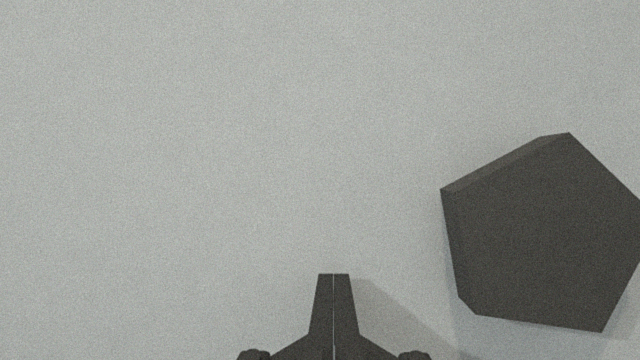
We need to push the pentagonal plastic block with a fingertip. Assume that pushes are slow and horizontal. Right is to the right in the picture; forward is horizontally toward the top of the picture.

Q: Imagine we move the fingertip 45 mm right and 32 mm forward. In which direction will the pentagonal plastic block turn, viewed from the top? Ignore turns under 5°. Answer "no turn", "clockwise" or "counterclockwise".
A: clockwise
